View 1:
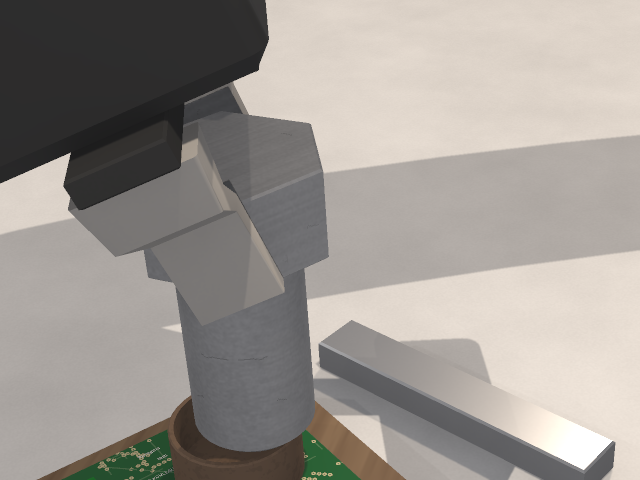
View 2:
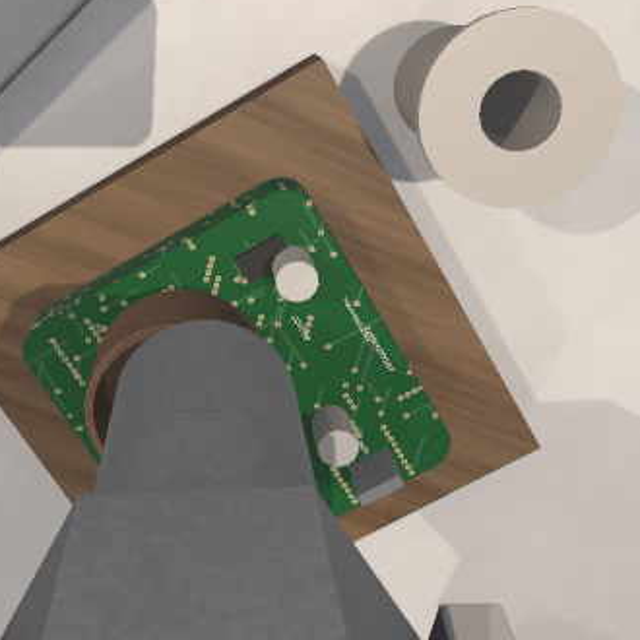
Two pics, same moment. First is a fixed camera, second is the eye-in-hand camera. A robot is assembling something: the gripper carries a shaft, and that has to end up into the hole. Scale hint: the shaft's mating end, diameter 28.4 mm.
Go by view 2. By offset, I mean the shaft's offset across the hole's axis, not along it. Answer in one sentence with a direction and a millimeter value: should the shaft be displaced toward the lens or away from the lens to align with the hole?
It should be displaced 5.6 mm away from the lens.
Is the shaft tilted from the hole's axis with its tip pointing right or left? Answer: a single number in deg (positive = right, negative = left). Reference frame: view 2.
0
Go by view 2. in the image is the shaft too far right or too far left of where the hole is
too far right
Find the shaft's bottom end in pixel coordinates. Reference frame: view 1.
(255,417)
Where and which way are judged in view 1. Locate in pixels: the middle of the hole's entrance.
(233,421)
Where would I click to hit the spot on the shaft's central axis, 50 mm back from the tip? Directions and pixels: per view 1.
(235,236)
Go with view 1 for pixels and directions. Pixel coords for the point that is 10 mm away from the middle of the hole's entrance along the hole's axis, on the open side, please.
(229,388)
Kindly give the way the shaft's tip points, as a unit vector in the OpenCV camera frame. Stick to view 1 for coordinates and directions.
[0.06, 0.85, 0.52]
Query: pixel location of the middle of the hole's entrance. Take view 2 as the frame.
(179,412)
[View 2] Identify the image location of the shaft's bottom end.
(205,396)
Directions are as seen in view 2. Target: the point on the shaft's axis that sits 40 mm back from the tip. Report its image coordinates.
(205,586)
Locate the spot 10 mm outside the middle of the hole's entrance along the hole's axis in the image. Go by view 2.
(177,447)
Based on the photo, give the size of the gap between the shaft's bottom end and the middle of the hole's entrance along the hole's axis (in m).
0.0042 m
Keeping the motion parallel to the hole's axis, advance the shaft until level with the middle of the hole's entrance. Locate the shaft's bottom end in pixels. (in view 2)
(205,383)
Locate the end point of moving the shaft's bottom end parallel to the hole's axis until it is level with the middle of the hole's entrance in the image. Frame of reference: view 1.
(257,430)
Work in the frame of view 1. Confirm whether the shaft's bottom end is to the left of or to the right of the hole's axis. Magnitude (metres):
Right, 0.0052 m
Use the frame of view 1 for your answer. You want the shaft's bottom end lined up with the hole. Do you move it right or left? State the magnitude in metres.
Left, 0.0052 m
